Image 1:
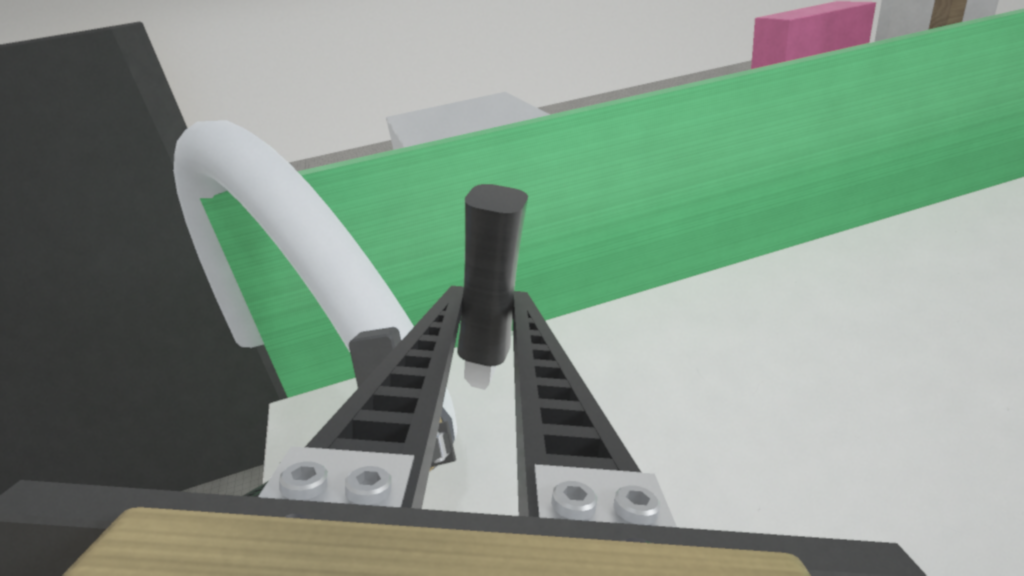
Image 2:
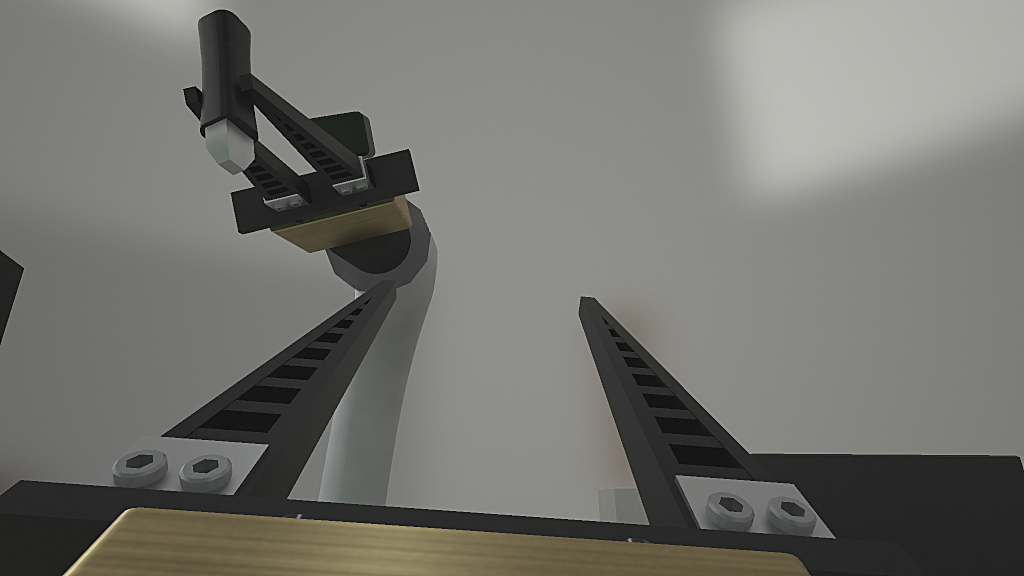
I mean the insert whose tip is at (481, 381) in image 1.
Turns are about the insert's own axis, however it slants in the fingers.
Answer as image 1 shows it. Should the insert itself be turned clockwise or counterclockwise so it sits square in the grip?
Counterclockwise
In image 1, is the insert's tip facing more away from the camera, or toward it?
Away
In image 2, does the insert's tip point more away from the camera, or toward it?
Toward
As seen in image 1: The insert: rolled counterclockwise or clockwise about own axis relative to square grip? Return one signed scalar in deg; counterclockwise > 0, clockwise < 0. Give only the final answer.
-13
